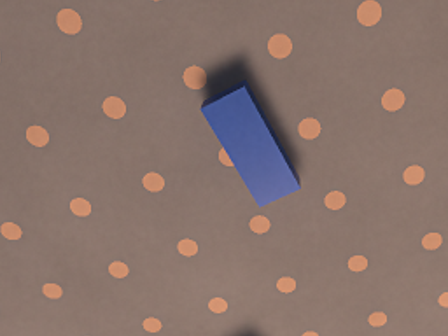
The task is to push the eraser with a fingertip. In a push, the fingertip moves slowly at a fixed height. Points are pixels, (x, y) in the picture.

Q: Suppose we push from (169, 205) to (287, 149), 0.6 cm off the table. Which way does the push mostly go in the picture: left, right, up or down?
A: right

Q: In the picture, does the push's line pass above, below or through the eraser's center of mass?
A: Below it

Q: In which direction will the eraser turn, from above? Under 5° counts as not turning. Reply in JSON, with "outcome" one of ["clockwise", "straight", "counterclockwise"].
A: {"outcome": "counterclockwise"}
